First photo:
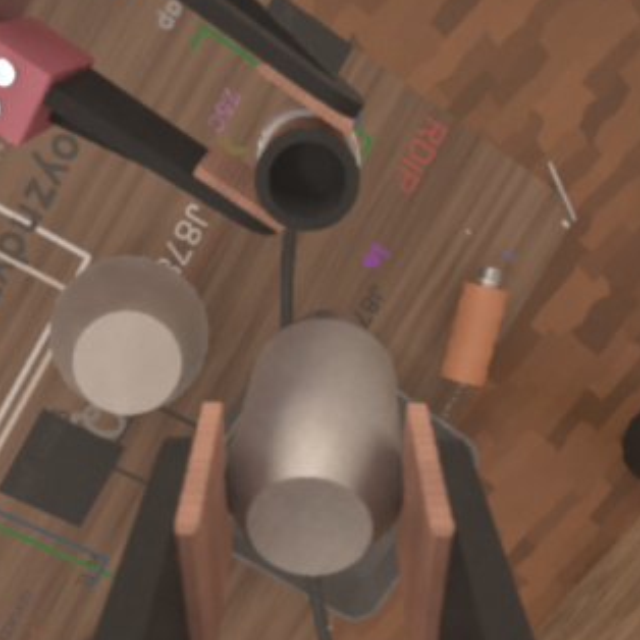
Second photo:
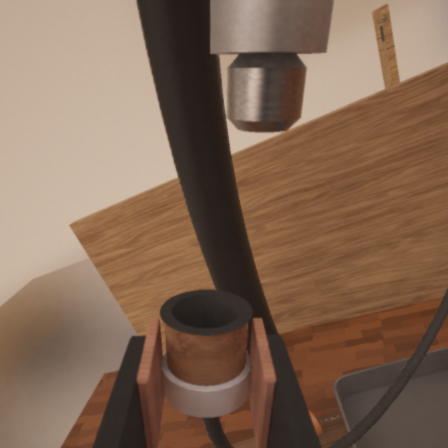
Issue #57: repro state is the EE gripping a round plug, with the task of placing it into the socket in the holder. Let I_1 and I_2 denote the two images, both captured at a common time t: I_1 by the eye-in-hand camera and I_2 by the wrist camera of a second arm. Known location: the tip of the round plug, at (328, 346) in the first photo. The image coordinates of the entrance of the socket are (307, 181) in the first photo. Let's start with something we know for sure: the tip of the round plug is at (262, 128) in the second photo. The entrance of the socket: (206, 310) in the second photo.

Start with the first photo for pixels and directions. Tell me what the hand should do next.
Swing the round plug's tail end 3 degrees to the right and 3 degrees away from the viewer, pivoting on its tip. Move the round plug 4 mm to the left and 18 mm toward the viewer. Then push it straight in.
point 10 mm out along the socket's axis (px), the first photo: (306, 195)
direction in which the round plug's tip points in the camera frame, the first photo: [0.07, -0.47, 0.88]
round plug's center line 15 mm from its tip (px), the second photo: (268, 47)
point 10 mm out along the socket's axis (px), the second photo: (205, 272)
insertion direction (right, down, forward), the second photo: [0.00, 0.88, 0.48]
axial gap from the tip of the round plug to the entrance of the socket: 39 mm
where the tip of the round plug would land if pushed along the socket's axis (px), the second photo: (252, 285)
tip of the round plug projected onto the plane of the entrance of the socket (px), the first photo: (325, 262)
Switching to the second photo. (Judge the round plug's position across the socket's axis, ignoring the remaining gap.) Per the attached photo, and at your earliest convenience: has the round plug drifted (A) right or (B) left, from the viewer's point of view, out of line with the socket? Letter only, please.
A
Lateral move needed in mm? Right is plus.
-12 mm
